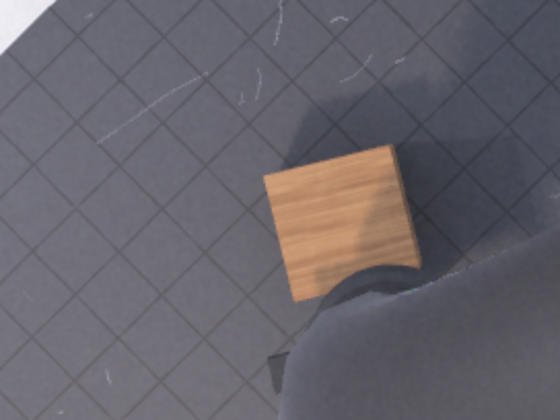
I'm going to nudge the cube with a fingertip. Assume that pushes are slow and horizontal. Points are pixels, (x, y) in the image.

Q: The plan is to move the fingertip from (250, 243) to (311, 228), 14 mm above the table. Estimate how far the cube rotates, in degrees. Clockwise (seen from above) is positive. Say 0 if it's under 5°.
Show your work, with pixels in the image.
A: In the image, it goes mostly right.
The center of mass is at (346, 219).
The push's line passes through the center of mass.
Pushing right, through the center of mass, slides it with almost no turn.
Answer: 0
